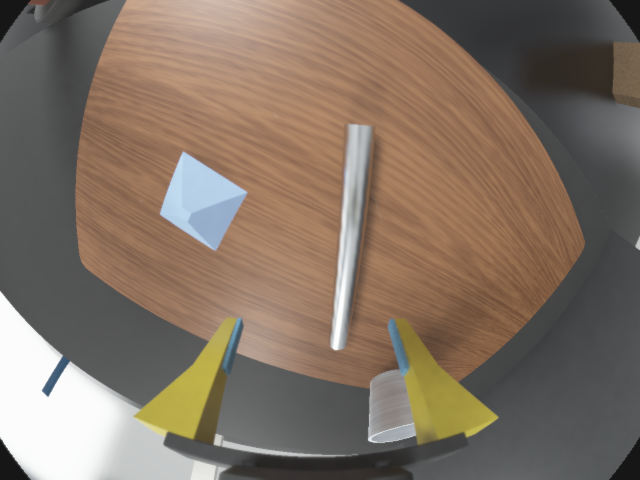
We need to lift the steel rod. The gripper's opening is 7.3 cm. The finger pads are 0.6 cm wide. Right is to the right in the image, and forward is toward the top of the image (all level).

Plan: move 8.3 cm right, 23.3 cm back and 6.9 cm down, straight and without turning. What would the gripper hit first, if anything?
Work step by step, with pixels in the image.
Path of the gripper's tip: (315, 324) to (376, 390)
Height above the table: 7.1 cm to 0.2 cm
After 17.2 cm, a finger hits the cup at (413, 423).
Answer: The cup
